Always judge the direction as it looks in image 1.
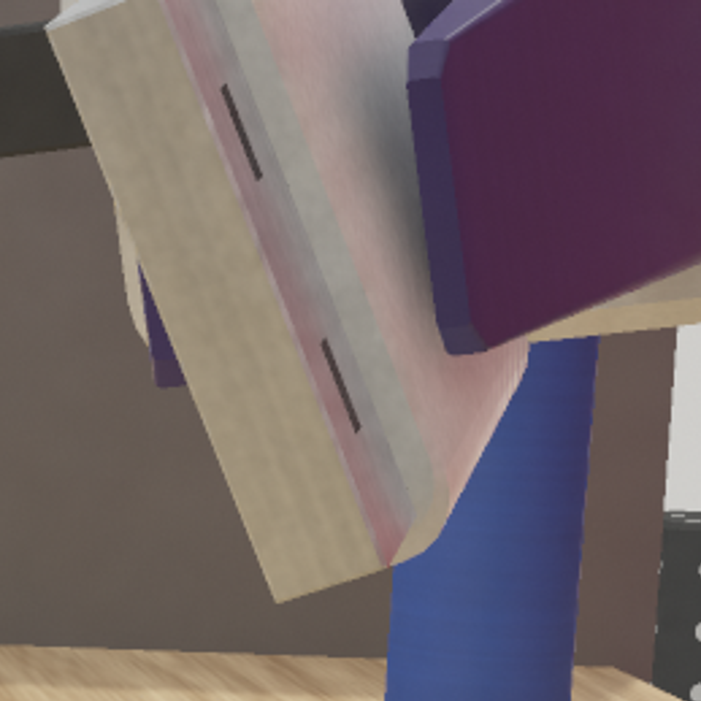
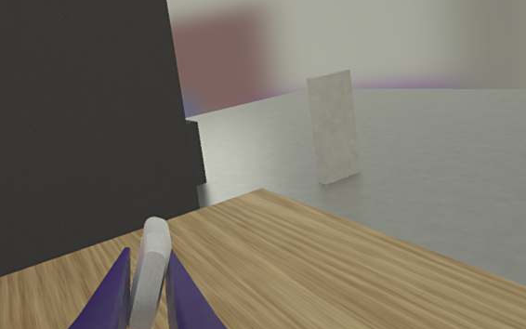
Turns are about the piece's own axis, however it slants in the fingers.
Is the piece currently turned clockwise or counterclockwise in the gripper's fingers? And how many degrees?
13 degrees counterclockwise
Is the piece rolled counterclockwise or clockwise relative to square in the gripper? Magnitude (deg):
13 degrees counterclockwise
